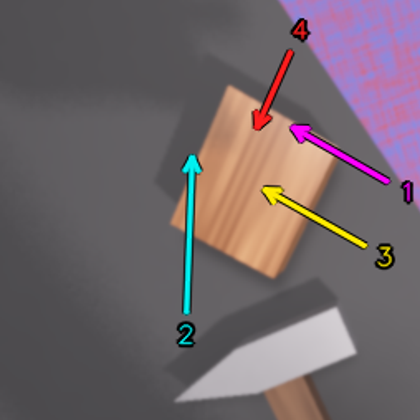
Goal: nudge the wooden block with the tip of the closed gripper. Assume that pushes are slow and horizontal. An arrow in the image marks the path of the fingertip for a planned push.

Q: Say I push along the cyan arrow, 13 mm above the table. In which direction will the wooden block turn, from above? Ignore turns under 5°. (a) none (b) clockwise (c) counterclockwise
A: b
